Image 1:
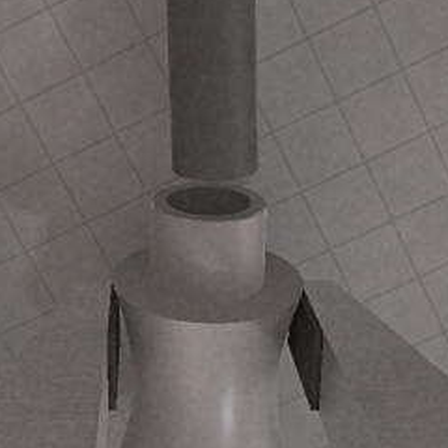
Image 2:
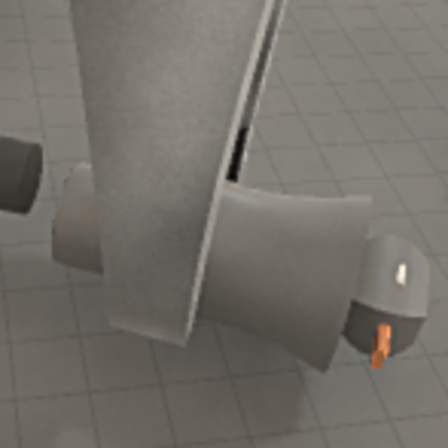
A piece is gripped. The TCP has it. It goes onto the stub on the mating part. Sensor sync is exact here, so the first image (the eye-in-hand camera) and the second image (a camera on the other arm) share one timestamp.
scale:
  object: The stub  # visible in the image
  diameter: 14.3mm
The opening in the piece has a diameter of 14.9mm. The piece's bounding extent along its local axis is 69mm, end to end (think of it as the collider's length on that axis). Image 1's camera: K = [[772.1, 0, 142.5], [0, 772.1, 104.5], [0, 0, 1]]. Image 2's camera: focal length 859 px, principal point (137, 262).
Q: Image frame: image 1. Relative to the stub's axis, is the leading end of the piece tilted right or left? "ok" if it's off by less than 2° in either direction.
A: Right
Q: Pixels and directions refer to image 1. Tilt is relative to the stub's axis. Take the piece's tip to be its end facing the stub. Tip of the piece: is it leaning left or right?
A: Right.
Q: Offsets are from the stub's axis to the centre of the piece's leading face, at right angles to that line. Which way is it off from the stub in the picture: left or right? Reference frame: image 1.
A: Left
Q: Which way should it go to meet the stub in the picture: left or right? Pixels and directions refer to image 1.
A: Right
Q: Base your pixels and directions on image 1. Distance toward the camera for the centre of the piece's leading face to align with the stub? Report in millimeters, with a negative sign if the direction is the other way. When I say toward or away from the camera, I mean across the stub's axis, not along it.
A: +5.8
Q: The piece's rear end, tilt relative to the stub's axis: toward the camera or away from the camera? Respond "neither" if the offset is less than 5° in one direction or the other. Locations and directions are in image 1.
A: neither
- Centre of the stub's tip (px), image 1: (214, 167)
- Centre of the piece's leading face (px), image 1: (208, 200)
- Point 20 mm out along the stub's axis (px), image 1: (217, 278)
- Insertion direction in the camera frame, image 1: [-0.04, -0.98, -0.22]
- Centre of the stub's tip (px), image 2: (31, 179)
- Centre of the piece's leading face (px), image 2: (68, 213)
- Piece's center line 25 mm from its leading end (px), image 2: (190, 245)
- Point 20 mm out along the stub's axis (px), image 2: (131, 201)
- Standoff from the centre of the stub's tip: 7.8 mm
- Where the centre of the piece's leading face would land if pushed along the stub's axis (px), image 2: (30, 204)
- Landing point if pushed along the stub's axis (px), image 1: (207, 157)
